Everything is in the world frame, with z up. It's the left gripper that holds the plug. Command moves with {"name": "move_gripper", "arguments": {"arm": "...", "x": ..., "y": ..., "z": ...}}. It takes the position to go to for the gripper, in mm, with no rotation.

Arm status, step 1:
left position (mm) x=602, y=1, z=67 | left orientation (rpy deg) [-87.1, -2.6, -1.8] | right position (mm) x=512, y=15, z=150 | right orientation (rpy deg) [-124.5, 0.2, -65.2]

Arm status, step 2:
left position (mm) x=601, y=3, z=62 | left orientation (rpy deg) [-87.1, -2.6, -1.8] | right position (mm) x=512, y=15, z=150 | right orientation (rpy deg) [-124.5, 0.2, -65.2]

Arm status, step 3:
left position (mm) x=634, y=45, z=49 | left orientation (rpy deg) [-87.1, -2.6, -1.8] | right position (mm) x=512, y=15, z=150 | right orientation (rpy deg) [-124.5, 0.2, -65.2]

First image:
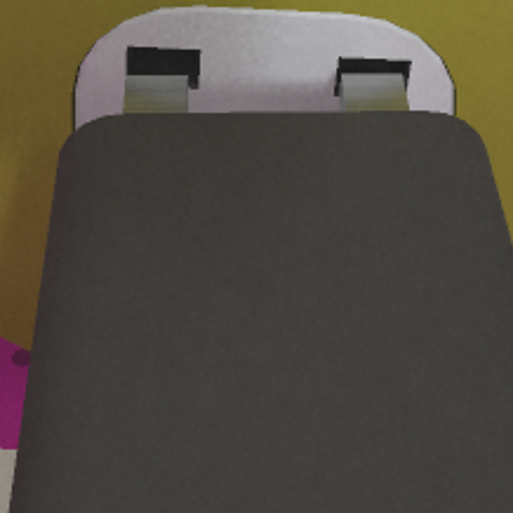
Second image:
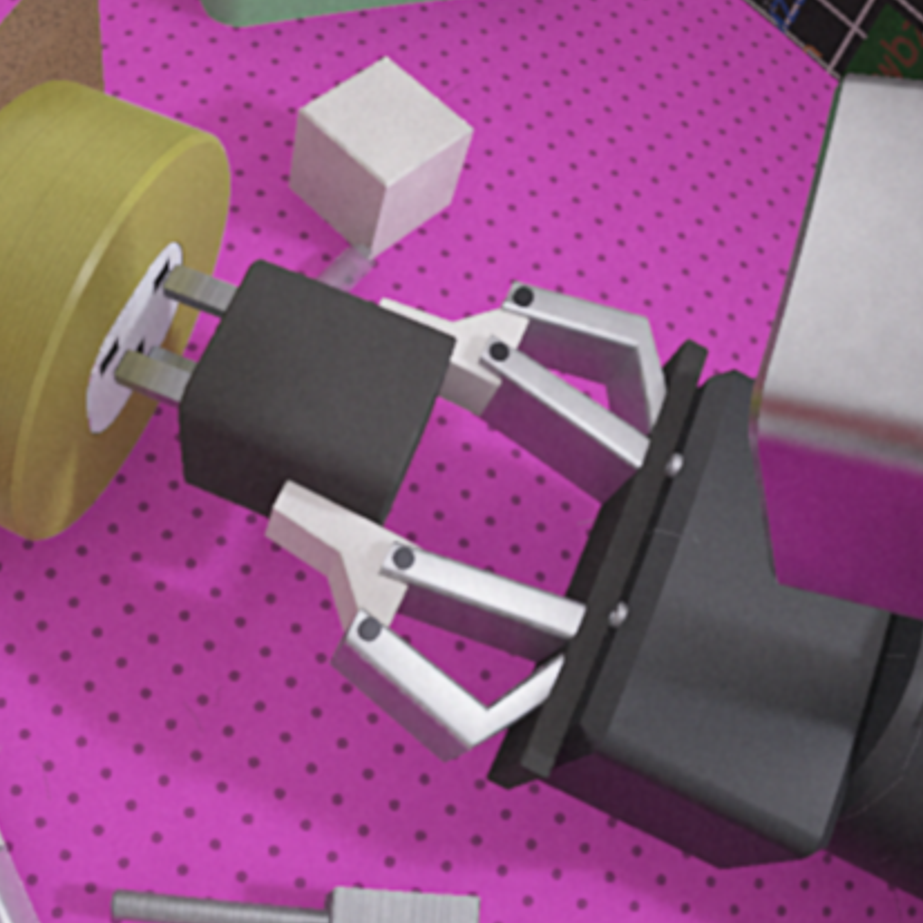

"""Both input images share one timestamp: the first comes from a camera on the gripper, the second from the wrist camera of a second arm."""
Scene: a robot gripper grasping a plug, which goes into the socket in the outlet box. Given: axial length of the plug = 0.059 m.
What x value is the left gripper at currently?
634 mm
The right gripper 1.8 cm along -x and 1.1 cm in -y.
{"name": "move_gripper", "arguments": {"arm": "right", "x": 494, "y": 4, "z": 150}}
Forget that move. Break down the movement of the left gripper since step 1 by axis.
x=32, y=44, z=-18
